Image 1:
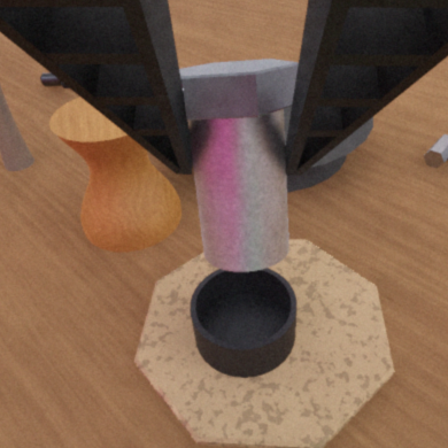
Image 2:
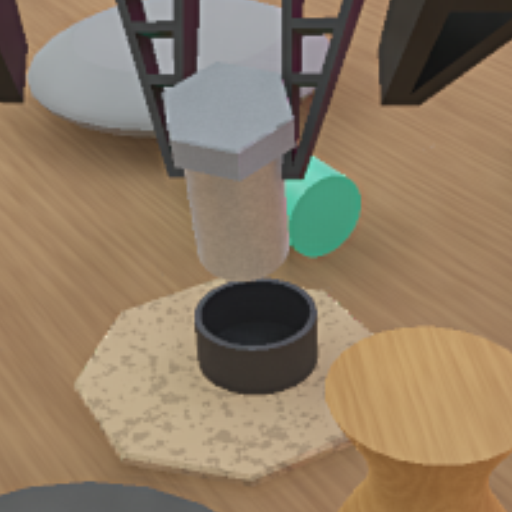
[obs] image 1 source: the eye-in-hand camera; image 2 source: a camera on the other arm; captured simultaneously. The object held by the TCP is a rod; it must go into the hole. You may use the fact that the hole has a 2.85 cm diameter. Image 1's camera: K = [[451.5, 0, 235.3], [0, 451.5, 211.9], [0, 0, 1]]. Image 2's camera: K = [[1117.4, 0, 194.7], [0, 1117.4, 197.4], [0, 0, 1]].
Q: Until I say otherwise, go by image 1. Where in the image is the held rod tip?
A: [246, 249]
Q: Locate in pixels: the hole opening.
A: [243, 302]
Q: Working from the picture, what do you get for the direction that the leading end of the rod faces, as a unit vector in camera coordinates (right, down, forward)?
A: [0.08, 0.92, 0.39]
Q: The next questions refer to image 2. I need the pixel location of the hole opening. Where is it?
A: [255, 312]
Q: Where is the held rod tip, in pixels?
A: [243, 245]
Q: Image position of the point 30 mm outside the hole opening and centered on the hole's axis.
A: [249, 212]
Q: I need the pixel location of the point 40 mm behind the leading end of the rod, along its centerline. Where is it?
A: [229, 128]
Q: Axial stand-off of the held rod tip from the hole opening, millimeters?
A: 20.9 mm
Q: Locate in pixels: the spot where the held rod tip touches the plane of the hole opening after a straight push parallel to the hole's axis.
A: [247, 314]
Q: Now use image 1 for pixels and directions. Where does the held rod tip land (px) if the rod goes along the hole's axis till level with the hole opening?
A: [249, 299]
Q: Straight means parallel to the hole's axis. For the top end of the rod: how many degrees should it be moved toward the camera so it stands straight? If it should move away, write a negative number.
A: +17°
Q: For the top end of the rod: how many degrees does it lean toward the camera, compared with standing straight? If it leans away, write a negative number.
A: -17°
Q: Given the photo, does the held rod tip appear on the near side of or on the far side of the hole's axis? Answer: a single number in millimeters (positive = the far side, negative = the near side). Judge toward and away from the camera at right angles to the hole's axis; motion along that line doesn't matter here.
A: 1.2
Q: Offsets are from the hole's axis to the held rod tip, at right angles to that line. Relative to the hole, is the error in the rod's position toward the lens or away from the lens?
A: Away from the lens
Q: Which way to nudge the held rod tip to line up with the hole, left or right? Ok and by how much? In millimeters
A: left, 1.9 mm
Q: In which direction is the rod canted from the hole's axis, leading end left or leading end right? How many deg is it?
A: right, 1°
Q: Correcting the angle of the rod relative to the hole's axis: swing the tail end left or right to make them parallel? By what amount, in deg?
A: right, 1°
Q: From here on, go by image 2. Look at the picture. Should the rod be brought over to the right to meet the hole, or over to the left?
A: right
